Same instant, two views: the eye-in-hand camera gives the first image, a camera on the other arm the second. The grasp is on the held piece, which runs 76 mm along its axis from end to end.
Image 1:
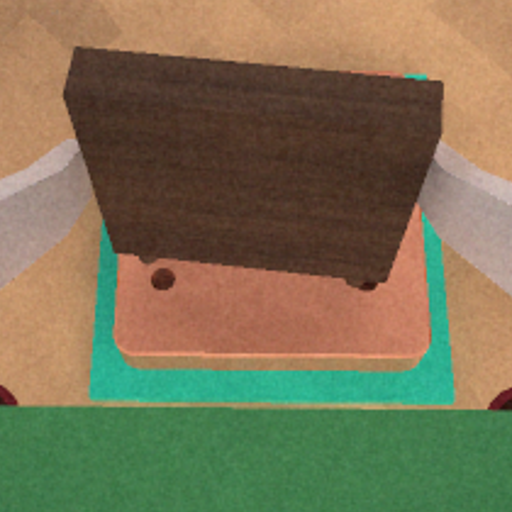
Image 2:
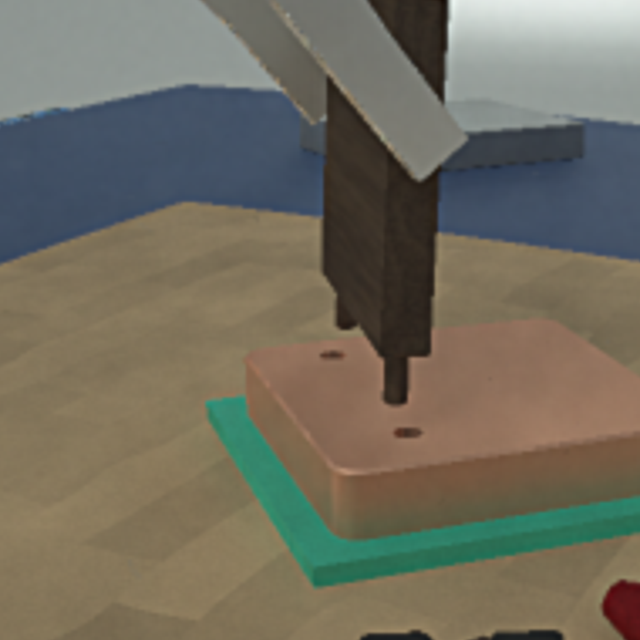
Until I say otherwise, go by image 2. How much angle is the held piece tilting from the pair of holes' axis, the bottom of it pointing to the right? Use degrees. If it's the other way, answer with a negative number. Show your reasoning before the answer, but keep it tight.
Bottom at (368, 362)
50 mm back along its center line: (378, 118)
If it were straight, that would be at (368, 119)
The difference has a component of 10.0 px to the right
At about 5.18 px/mm, that's 10.0 / 5.18 = 1.9 mm
Its top leans asin(1.9 / 50) = 2° that way, so its bottom points to the left
Answer: -2
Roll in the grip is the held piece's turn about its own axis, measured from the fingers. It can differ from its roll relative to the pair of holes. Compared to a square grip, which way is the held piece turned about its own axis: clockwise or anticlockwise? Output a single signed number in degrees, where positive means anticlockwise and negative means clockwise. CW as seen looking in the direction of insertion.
-6
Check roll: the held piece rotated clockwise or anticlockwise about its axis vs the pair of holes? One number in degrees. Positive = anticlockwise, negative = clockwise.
-6
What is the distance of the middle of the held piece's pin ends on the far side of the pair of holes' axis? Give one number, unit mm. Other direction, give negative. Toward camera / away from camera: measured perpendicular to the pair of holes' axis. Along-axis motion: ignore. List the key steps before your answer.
Image 2: bottom at (368, 362), pair of holes at (367, 391)
Image 1: bottom at (250, 267), pair of holes at (264, 279)
Let g be the gap along the axis, d the offset away from image 2's camera, and s the offset to the right in image 2
s ≈ 0.2 mm
In image 2 it looks 5.8 mm out along the axis: 0.94 g + 0.35 d = 5.8
In image 1 it looks -3.3 mm across the axis (right is positive): -0.96 d + 0.27 s = -3.3
Solving: g = 4.9 mm, d = 3.5 mm
Answer: 3.5
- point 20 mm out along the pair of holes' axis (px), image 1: (265, 249)
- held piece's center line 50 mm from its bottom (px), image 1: (252, 165)
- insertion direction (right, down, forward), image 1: [0.02, 0.42, 0.91]
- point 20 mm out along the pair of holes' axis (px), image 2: (367, 296)
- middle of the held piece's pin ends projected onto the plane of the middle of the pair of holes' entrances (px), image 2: (368, 385)
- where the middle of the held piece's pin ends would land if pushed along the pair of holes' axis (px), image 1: (250, 274)
